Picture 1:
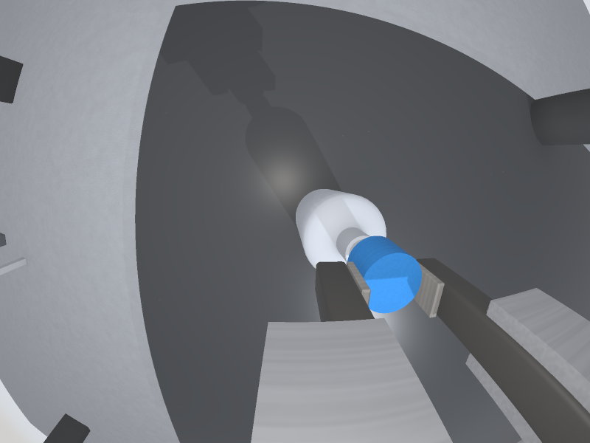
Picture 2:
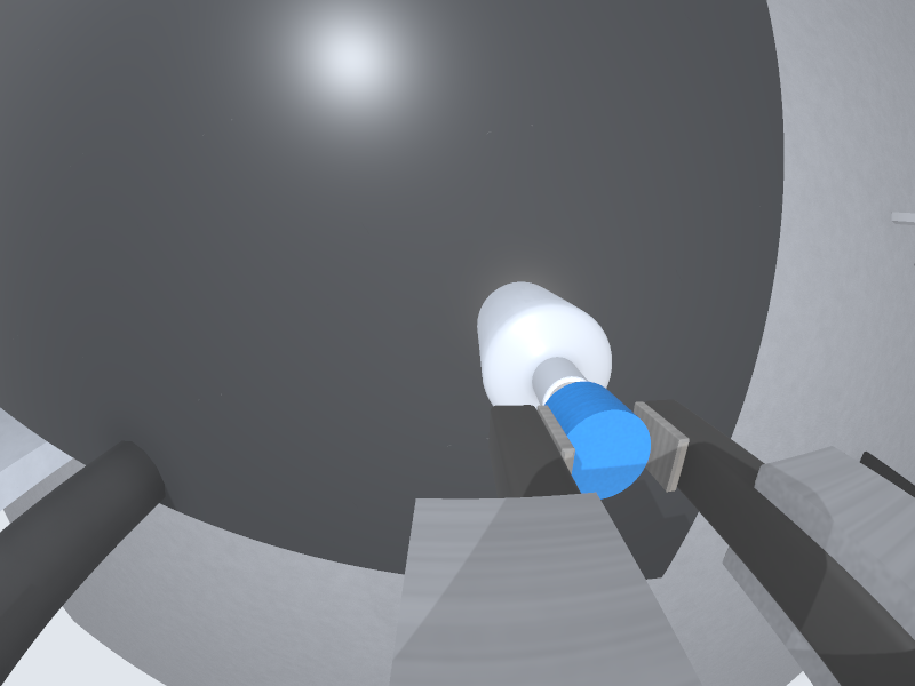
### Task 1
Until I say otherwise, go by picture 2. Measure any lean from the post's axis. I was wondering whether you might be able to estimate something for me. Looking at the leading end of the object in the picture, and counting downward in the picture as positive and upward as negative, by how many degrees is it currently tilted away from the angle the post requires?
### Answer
+3°
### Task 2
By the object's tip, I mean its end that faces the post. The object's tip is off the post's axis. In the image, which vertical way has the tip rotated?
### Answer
Down
